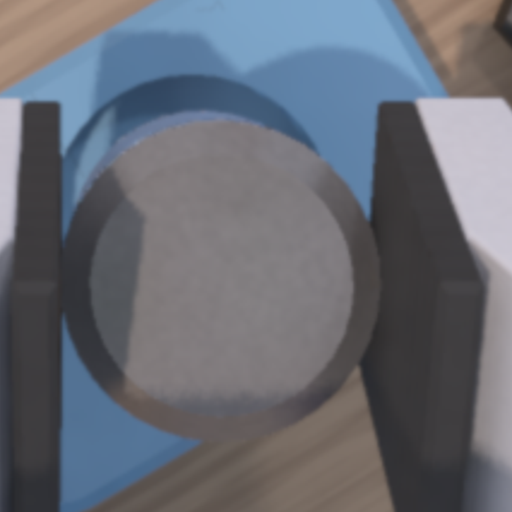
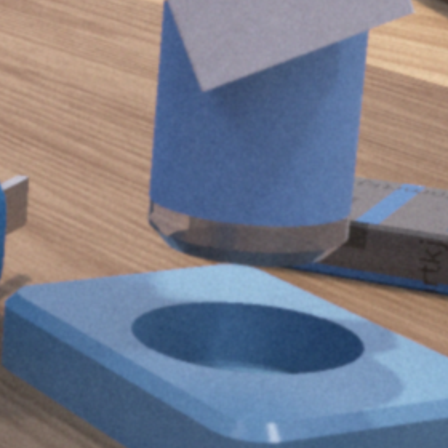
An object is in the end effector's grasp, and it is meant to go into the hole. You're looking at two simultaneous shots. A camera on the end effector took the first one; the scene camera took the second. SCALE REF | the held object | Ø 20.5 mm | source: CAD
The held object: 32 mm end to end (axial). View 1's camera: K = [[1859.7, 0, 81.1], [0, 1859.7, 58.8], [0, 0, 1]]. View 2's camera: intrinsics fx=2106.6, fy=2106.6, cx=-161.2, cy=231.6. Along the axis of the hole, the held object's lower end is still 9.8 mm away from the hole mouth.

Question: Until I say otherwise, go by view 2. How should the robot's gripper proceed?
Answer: It's lined up and straight, so slide it straight in.
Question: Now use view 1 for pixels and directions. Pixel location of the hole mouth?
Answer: (192,216)
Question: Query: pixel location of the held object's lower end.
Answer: (200,238)
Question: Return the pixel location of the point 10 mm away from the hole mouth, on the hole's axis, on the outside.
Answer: (199,227)
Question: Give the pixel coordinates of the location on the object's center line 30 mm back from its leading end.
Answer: (220,282)
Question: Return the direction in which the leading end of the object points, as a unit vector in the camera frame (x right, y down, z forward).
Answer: [0.02, 0.00, 1.00]
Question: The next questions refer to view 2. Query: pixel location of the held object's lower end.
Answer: (245,246)
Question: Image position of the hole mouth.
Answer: (246,336)
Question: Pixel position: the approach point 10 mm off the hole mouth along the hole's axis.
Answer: (254,244)
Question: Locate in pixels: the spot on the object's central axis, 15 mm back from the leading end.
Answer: (257,104)
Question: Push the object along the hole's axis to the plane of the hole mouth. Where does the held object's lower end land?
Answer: (237,335)
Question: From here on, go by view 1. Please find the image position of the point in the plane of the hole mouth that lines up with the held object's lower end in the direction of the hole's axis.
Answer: (192,227)
